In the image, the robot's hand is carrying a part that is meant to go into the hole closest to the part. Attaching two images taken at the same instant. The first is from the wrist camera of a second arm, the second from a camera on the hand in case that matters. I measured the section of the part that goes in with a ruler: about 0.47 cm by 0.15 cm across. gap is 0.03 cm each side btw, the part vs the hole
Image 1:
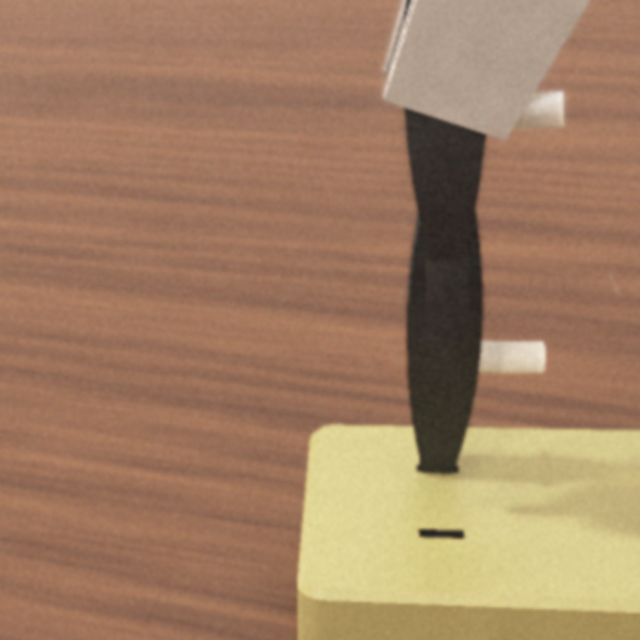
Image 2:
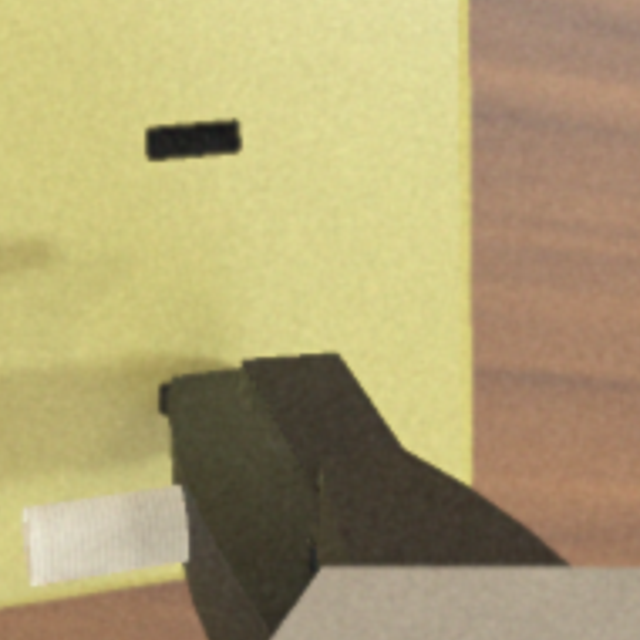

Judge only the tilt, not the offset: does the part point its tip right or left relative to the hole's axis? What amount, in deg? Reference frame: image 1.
right, 2 degrees
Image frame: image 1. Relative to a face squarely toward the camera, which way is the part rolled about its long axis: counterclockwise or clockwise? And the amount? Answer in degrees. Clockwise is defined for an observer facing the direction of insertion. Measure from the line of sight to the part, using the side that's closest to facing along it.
clockwise, 2 degrees
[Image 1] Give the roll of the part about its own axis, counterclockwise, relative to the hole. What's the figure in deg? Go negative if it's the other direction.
-4
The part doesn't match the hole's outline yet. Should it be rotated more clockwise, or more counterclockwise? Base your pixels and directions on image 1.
It should be rotated more counterclockwise.
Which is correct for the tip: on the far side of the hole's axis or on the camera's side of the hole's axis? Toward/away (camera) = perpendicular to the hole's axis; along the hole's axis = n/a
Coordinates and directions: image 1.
far side
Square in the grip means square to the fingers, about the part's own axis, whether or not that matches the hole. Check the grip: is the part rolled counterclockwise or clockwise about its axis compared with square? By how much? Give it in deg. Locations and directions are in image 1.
clockwise, 4 degrees
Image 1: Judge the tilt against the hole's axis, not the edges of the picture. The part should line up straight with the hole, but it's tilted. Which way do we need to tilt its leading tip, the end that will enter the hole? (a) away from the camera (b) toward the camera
a
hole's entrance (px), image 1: (441, 533)
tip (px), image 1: (447, 347)
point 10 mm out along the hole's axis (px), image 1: (444, 460)
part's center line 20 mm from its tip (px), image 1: (447, 175)
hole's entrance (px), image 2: (193, 140)
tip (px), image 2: (288, 368)
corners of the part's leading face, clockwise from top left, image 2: (239, 358), (338, 350), (336, 379), (237, 387)
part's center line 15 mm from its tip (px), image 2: (390, 532)
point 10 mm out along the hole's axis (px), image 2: (231, 190)
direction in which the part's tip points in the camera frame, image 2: [-0.37, -0.34, 0.87]
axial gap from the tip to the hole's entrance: 21.9 mm
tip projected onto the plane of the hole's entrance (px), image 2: (196, 229)
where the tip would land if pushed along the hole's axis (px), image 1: (440, 510)
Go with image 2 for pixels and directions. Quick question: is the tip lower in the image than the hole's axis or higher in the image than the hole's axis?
lower
